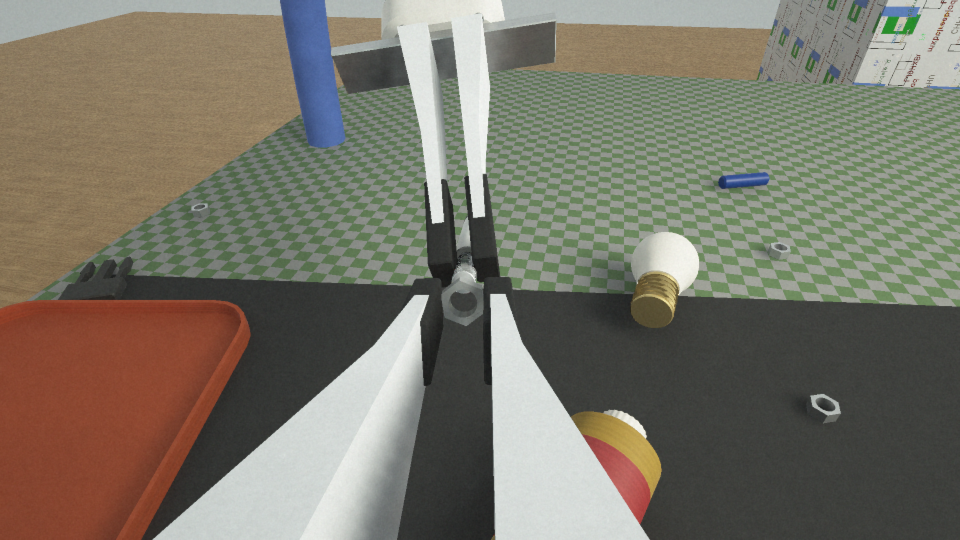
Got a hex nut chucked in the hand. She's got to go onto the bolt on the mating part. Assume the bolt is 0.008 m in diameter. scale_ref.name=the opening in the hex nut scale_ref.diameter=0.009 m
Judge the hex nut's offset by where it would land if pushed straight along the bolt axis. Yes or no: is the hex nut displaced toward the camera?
No

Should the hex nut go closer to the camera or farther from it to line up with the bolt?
Closer

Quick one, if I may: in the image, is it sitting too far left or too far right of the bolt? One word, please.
right
